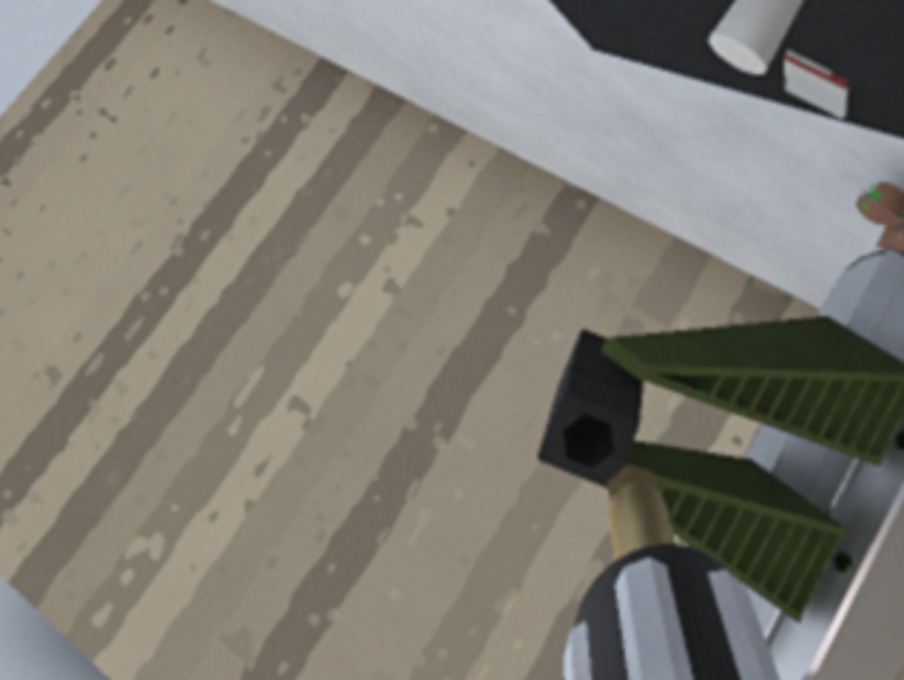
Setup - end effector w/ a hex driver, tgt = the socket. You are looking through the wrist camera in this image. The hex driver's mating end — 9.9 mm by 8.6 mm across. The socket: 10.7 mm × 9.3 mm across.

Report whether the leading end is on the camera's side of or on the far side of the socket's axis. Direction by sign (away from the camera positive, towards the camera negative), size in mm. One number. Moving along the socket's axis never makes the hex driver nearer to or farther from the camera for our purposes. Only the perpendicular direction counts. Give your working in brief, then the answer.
Leading end at [632, 489], socket at [588, 441]
Gap along the axis ≈ 11.8 mm
Pushed straight in, it lands at [635, 463]
Its miss has a component of 15.6 px away from the camera
Scale that way ≈ 5.25 px/mm
Offset = 15.6 / 5.25 = 3.0 mm
Answer: 3.0
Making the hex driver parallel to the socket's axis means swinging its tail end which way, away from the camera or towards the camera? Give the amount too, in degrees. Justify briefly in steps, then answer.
Leading end at [632, 489]
50 mm back along its center line: [660, 620]
If it were straight, that would be at [617, 639]
The difference has a component of 22.9 px towards the camera
At about 7.01 px/mm, that's 22.9 / 7.01 = 3.3 mm
Its tail end leans asin(3.3 / 50) = 4° that way, so its leading end points away from the camera
Answer: away, 4°
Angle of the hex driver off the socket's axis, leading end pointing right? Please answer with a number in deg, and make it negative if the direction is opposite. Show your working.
Leading end at [632, 489]
50 mm back along its center line: [660, 620]
If it were straight, that would be at [617, 639]
The difference has a component of 39.1 px right
At about 7.03 px/mm, that's 39.1 / 7.03 = 5.6 mm
Its tail end leans asin(5.6 / 50) = 6° that way, so its leading end points left
Answer: -6
